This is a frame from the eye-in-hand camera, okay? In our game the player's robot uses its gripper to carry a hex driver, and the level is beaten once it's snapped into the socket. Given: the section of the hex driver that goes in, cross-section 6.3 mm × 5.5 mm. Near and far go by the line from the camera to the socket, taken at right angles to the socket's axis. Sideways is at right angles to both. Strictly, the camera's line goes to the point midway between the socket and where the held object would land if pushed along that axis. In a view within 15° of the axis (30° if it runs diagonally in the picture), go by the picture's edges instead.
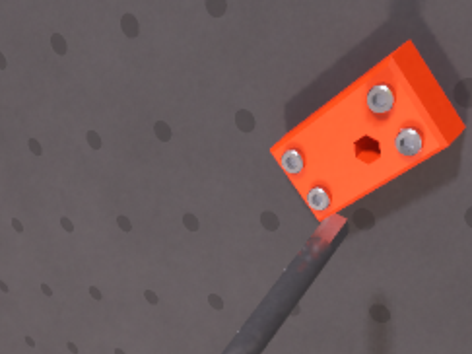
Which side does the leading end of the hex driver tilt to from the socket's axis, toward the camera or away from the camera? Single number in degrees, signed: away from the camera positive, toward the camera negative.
6

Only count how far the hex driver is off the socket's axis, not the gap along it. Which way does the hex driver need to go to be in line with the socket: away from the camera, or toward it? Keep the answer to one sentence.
It needs to go toward the camera.

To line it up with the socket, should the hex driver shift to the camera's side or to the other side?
the camera's side

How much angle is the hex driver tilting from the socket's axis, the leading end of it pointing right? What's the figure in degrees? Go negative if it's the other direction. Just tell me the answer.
-5

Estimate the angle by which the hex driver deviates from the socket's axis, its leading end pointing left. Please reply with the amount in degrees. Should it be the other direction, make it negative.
5
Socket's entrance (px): (367, 149)
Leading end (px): (336, 225)
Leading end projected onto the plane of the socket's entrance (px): (375, 185)
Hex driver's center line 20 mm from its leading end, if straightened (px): (288, 275)
